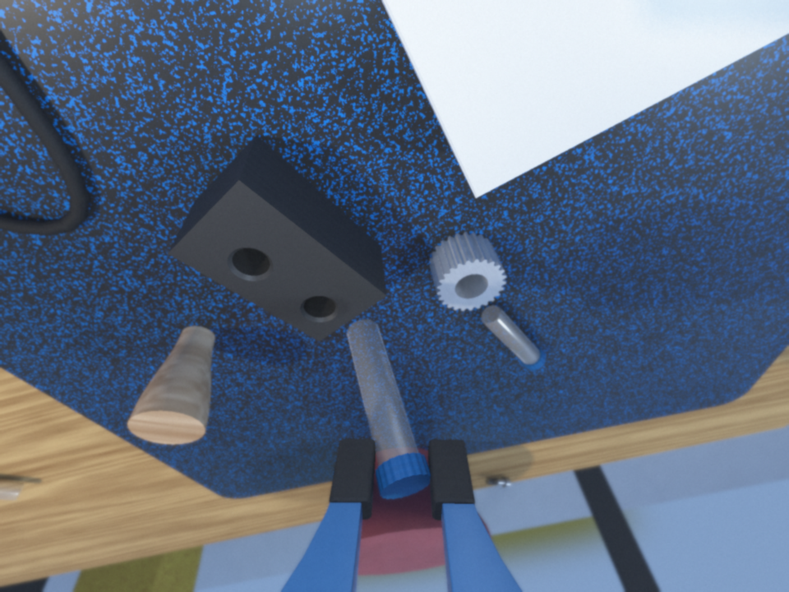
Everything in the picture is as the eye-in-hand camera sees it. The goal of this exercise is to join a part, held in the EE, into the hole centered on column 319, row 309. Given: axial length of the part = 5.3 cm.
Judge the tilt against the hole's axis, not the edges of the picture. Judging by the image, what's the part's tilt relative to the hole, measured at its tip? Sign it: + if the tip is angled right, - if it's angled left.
-9.3°
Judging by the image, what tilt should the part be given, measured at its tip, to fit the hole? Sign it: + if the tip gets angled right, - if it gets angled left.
9.3°
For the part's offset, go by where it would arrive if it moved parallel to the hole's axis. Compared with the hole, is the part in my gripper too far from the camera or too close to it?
It's too close to the camera.
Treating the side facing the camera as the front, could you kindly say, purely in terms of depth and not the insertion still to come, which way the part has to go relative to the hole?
Toward the back
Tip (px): (362, 329)
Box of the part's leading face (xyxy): [348, 319, 376, 338]
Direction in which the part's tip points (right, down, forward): [-0.27, -0.68, 0.69]
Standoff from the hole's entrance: 11 mm
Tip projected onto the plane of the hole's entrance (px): (360, 306)
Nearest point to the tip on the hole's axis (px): (318, 332)
